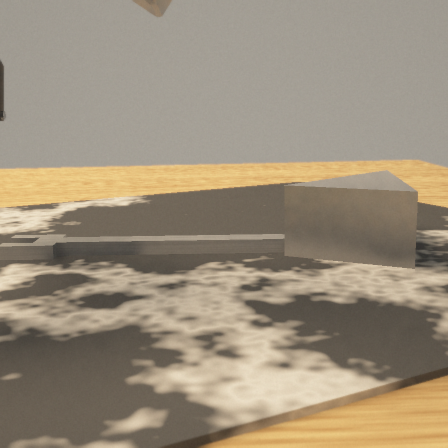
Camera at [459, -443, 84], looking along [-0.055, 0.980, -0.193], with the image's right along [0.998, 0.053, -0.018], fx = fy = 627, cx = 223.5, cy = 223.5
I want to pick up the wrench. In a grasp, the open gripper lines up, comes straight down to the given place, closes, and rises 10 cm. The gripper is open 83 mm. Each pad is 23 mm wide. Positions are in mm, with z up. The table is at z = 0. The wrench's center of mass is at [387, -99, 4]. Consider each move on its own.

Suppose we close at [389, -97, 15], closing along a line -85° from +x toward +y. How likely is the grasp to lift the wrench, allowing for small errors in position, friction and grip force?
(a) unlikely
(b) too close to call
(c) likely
a

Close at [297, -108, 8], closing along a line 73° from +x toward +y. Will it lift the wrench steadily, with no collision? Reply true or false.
false

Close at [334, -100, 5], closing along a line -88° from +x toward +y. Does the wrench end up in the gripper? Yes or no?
Yes

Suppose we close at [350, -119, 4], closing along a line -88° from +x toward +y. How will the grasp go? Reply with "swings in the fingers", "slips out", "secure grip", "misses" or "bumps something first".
secure grip

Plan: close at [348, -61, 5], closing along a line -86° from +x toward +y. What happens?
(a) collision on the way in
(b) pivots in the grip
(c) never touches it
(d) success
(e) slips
a

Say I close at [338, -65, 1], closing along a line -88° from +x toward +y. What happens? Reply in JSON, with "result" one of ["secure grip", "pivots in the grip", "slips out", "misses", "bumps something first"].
{"result": "bumps something first"}

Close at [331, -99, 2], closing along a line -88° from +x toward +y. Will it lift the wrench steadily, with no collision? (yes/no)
yes

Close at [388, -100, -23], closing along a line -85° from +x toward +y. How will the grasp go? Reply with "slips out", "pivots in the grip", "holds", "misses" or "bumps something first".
bumps something first
